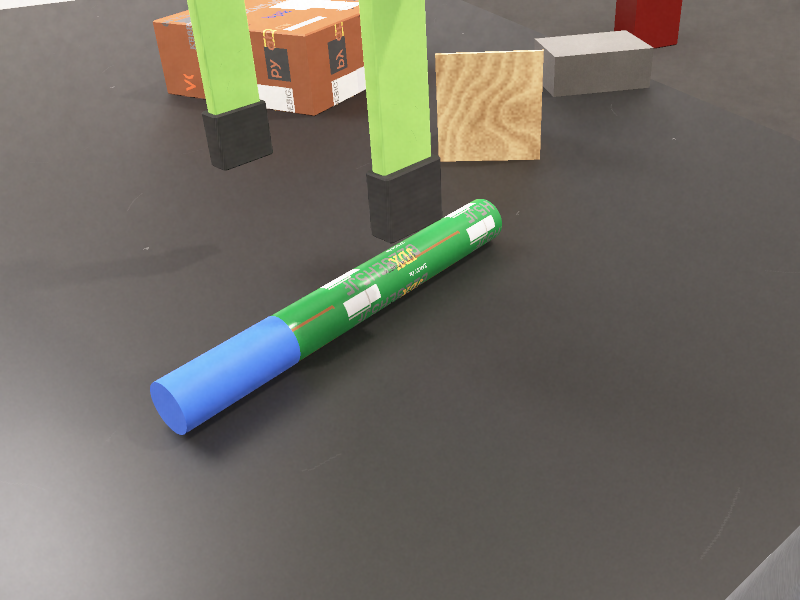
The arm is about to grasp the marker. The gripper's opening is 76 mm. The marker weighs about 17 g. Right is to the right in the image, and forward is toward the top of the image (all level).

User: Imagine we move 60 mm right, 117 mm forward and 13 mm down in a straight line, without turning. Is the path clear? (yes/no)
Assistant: yes
